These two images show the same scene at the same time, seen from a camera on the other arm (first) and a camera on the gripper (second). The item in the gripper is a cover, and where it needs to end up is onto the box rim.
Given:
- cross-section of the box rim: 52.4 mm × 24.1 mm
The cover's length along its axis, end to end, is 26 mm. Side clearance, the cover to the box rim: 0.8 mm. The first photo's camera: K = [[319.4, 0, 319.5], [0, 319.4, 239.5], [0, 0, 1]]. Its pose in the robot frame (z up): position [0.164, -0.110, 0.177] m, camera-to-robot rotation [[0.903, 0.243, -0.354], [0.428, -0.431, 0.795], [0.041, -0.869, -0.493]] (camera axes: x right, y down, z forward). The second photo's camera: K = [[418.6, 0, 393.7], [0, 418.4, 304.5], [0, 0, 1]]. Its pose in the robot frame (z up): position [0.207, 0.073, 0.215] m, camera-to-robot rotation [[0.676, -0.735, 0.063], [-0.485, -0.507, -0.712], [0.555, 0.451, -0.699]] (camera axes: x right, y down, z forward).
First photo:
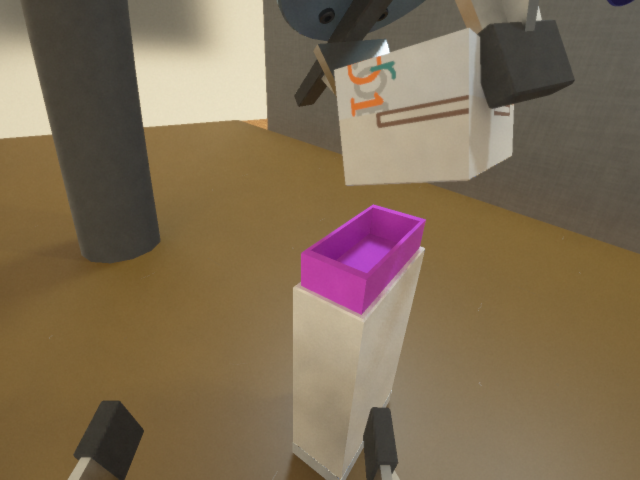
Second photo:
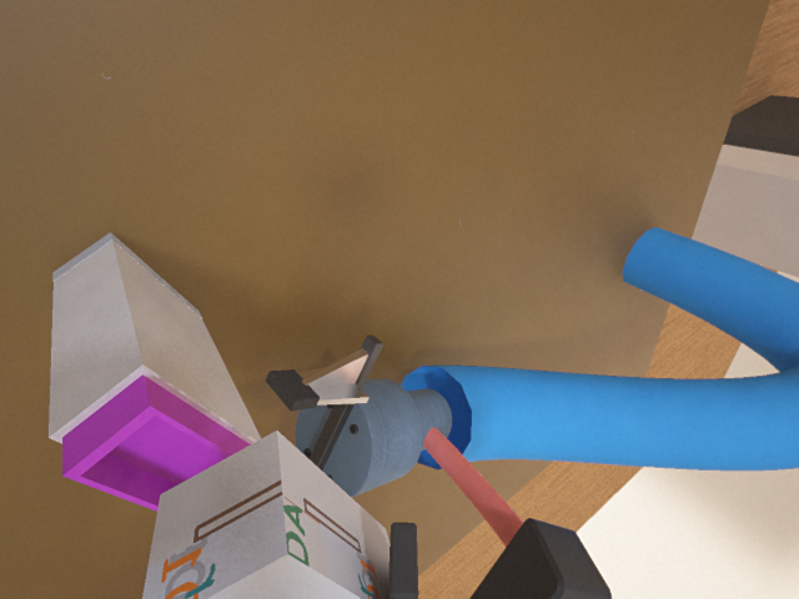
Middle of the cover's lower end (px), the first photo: (440, 169)
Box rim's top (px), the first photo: (370, 234)
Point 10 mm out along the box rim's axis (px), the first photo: (373, 209)
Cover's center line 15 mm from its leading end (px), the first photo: (439, 112)
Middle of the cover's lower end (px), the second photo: (291, 513)
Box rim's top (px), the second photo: (184, 477)
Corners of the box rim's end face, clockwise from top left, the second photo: (62, 476), (150, 405), (271, 477), (211, 531)
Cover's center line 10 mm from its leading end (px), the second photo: (295, 553)
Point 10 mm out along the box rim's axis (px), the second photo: (192, 504)
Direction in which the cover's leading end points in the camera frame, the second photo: [-0.29, -0.54, 0.79]
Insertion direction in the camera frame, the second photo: [-0.56, -0.45, 0.70]
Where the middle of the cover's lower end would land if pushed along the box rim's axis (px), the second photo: (252, 433)
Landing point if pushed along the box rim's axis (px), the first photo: (419, 258)

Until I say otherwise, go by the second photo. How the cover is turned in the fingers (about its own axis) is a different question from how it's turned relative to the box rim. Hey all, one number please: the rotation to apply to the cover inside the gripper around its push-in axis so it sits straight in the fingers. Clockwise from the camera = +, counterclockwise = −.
26°

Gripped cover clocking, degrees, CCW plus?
+26°

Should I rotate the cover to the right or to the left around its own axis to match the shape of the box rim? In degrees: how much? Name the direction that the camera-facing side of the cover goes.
1° left

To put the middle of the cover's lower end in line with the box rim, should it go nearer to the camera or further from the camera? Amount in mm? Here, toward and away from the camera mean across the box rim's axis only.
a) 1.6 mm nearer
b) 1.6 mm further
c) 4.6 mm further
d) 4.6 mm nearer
c

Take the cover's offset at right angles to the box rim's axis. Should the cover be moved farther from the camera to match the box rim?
Yes

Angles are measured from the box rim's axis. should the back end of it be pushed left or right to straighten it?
right

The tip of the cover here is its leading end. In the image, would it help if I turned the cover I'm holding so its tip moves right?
No

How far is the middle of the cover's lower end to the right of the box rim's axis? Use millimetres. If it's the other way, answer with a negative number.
20.4

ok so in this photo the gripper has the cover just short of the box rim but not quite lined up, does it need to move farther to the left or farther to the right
farther to the left

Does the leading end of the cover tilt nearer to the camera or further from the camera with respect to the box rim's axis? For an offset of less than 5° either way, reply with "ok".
ok

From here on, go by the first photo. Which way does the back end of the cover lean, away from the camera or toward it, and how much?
Away from the camera, 11 degrees.

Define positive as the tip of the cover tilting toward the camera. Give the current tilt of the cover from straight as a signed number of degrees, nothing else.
11
